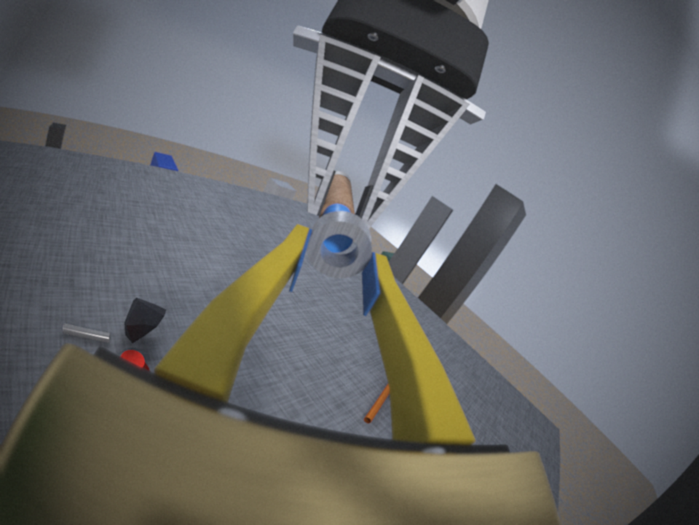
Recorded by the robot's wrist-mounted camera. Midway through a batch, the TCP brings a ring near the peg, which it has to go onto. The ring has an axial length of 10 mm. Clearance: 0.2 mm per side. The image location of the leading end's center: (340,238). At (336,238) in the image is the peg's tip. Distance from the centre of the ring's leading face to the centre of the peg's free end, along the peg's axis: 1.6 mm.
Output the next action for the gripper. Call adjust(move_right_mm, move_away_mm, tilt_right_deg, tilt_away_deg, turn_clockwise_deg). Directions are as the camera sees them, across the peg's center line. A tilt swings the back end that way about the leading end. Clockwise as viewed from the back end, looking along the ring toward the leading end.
adjust(-1.6, 0.5, 3, 1, 0)
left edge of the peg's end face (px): (319,238)
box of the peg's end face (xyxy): [319, 222, 353, 252]
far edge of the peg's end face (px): (336,252)
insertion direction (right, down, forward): [-0.05, -0.54, 0.84]
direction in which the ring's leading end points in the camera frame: [0.00, -0.53, 0.85]
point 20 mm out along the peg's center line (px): (336,264)
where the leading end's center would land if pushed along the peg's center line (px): (340,237)
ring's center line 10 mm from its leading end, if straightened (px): (340,251)
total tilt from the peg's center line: 3°
